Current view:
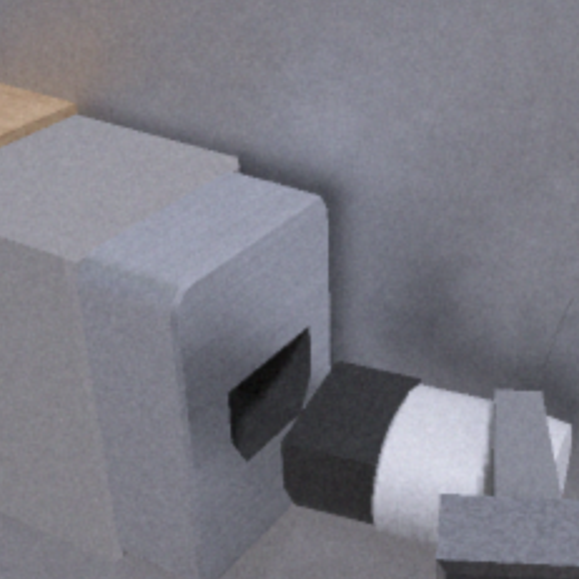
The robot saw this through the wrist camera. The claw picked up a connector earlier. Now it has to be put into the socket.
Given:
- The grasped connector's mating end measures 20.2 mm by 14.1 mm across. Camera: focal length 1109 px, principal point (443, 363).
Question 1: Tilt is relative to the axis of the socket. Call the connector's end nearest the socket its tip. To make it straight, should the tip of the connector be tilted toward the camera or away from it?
The tip should be tilted 8° away from the camera.
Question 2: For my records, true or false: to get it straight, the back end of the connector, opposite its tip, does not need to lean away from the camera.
True
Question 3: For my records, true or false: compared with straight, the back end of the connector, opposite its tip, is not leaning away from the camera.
False
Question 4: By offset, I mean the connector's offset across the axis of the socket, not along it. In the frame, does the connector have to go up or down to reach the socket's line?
It has to go up in the frame.
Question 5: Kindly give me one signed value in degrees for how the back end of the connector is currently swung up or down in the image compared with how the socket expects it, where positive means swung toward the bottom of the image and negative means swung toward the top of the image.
-6°
